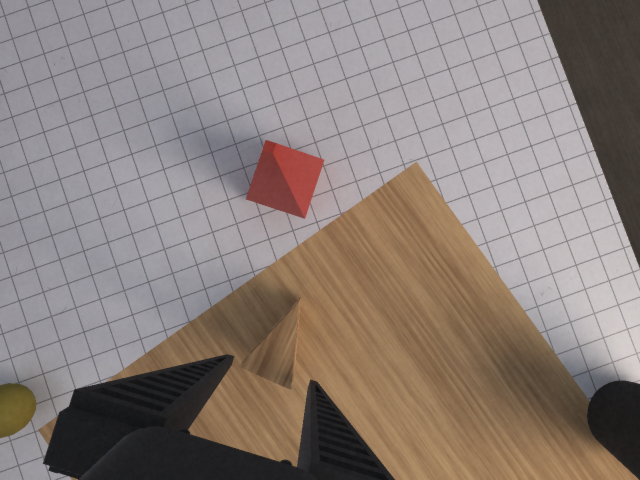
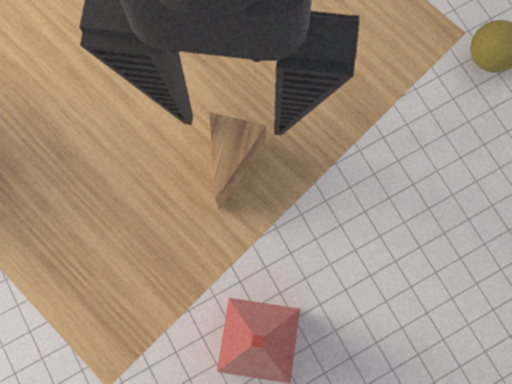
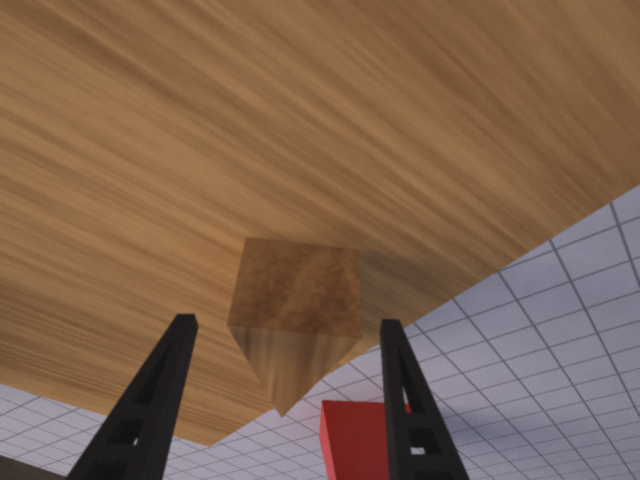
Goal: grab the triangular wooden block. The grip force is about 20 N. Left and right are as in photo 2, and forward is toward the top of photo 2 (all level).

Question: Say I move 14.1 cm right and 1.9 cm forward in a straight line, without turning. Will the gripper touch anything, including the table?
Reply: Yes.
